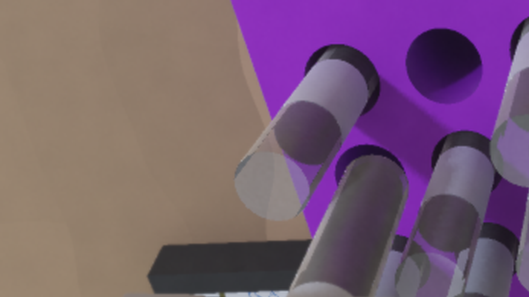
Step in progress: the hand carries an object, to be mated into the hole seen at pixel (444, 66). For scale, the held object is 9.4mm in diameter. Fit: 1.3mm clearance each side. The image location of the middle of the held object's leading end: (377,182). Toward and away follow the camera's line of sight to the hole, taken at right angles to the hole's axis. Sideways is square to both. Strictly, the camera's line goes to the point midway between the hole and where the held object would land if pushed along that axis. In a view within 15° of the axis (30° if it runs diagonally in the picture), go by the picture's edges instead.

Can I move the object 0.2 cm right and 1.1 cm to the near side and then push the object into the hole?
Yes. It's already straight, so go ahead.
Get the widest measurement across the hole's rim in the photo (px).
80
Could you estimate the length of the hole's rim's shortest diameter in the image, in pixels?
73
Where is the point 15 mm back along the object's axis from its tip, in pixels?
(357,233)
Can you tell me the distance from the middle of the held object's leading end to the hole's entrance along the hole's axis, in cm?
2.3
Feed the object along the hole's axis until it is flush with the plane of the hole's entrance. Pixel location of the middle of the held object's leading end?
(405,124)
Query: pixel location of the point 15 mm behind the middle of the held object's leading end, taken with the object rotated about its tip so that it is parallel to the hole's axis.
(354,230)
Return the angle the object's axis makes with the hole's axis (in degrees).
2
